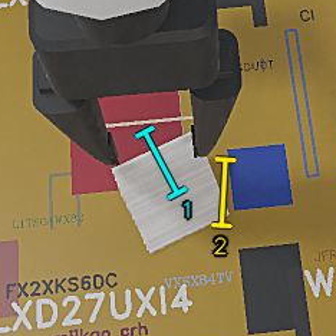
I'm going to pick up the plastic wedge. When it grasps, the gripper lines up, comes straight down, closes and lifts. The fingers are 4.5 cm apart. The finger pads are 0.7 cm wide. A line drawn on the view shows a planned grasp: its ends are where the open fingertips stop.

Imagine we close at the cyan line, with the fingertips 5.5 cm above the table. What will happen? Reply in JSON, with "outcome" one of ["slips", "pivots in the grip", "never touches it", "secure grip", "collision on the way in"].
{"outcome": "never touches it"}
